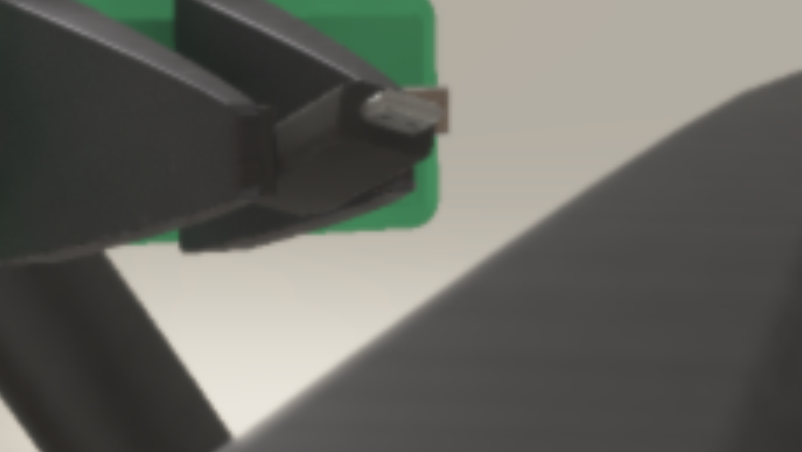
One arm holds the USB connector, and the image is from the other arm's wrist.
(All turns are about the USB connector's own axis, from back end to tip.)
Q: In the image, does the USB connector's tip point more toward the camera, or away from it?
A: toward

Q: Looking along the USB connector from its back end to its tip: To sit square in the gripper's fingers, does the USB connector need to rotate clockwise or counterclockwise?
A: clockwise
